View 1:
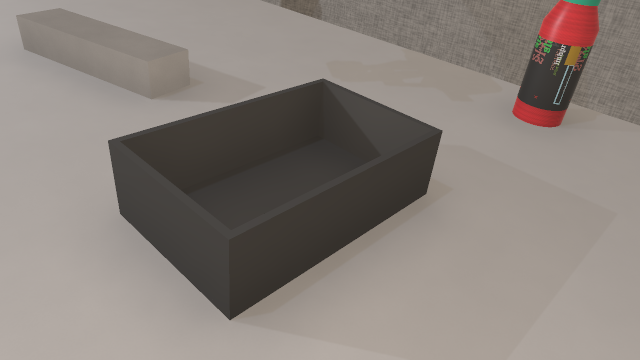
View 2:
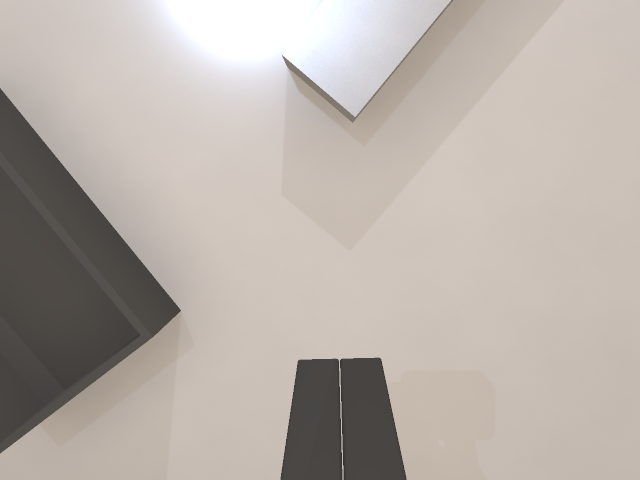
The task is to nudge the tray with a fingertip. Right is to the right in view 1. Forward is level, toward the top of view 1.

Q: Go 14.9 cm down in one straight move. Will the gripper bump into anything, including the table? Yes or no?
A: No
